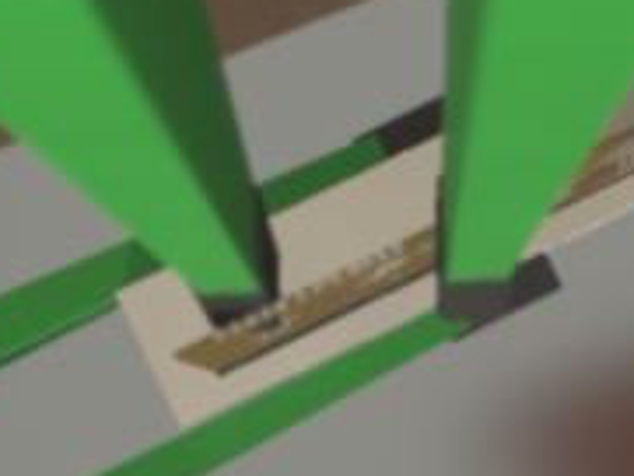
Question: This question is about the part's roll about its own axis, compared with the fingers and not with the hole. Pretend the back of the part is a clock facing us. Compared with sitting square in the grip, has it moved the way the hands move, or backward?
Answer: It has moved backward, 23.4°.
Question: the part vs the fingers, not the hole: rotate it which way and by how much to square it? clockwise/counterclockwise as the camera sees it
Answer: clockwise, 23.4°
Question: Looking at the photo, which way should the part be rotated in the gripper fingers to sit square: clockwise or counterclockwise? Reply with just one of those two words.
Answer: clockwise
